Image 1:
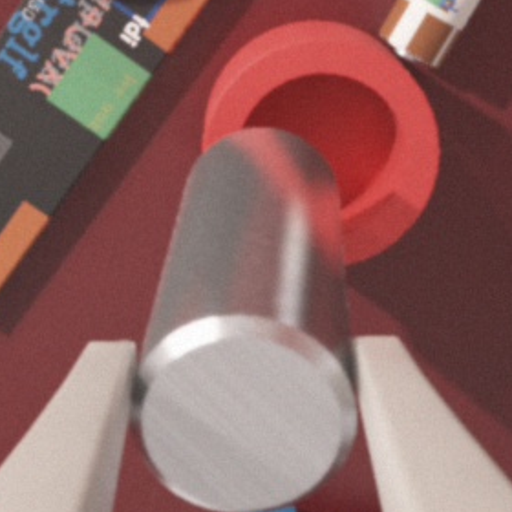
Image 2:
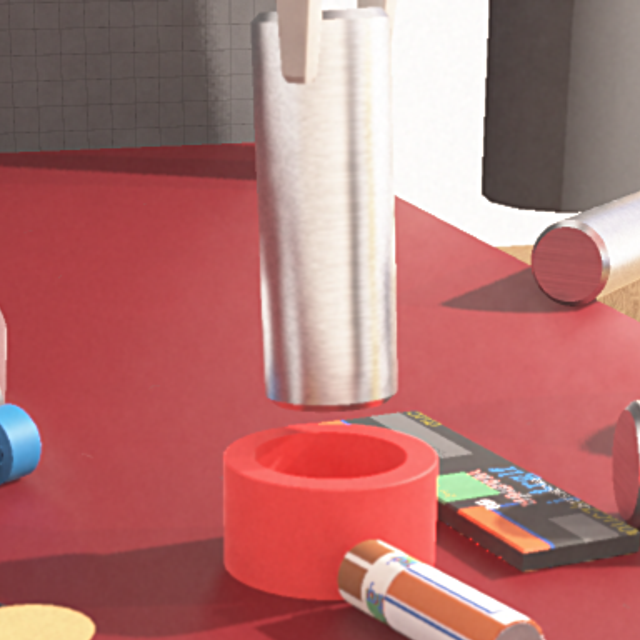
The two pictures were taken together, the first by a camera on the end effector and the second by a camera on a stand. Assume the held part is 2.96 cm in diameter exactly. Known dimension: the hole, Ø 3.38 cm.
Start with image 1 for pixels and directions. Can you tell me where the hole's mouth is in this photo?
(321,157)
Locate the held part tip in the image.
(262,198)
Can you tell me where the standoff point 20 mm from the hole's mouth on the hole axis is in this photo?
(328,184)
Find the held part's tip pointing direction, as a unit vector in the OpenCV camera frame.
[0.05, -0.38, 0.92]
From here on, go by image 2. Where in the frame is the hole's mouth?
(330,454)
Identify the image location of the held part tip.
(331,400)
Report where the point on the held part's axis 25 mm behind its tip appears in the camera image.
(328,288)
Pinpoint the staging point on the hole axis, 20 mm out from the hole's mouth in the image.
(331,365)
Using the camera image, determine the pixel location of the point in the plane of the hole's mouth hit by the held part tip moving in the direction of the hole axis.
(330,436)
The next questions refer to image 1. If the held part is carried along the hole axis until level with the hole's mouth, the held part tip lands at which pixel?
(261,186)
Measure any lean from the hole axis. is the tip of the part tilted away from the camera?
no
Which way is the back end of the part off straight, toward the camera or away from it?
Away from the camera, by 4°.
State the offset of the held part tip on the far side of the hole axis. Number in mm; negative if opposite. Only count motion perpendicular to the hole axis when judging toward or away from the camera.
+3.7
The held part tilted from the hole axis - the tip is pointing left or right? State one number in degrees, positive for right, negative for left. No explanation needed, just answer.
+4
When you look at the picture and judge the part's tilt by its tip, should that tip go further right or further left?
The tip should go further left.
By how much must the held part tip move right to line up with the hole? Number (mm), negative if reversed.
+12.7
